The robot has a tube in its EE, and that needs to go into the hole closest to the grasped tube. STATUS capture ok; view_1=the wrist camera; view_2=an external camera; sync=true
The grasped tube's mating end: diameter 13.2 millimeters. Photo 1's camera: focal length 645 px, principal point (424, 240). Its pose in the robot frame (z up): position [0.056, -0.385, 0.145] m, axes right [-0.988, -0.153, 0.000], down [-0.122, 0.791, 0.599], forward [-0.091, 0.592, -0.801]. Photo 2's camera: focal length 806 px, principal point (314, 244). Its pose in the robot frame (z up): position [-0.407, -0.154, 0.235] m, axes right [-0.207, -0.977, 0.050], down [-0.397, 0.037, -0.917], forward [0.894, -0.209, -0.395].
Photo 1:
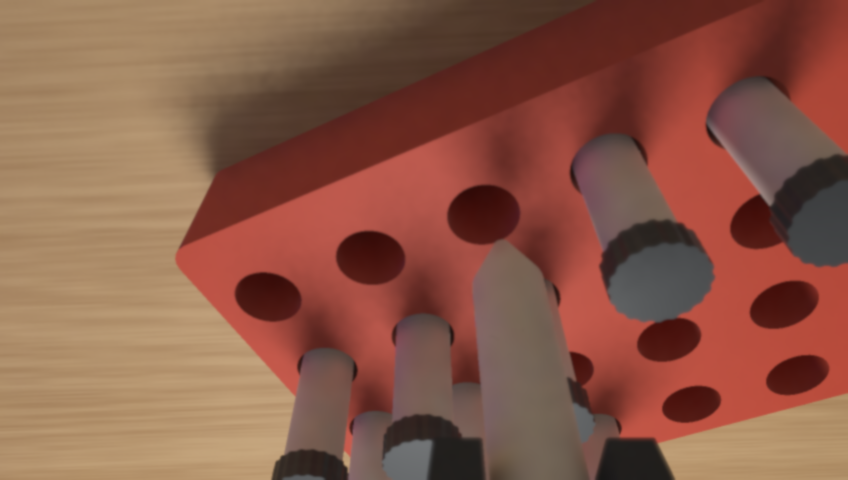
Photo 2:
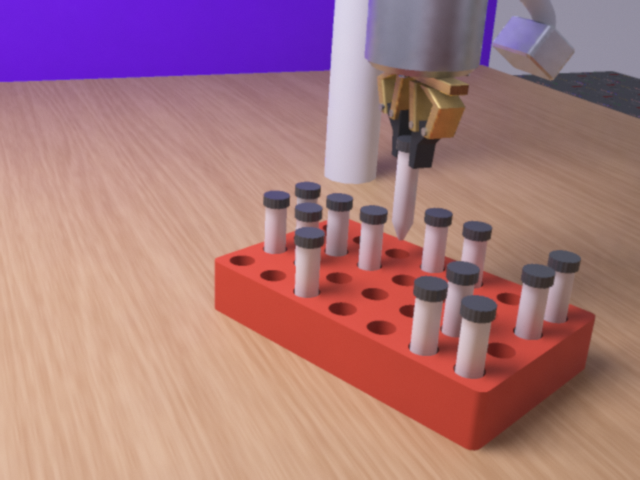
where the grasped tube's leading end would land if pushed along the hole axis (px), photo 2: (399, 255)
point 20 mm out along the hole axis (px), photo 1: (491, 276)
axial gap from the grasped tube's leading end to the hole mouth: 11 mm
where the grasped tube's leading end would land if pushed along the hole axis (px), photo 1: (496, 215)
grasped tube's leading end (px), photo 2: (400, 239)
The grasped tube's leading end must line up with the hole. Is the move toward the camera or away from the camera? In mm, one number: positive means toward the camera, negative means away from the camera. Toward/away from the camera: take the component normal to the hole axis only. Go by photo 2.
-2
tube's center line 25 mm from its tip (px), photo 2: (404, 201)
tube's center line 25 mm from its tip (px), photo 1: (516, 336)
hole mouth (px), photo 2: (397, 253)
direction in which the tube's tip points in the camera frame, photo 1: [0.00, -0.60, 0.80]
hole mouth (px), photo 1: (483, 215)
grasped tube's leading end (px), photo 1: (501, 246)
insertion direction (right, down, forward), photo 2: [-0.05, 0.92, 0.40]
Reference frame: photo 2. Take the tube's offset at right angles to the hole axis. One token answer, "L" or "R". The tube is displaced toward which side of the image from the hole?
R
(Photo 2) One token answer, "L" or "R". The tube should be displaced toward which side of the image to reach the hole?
L
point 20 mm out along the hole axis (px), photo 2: (400, 224)
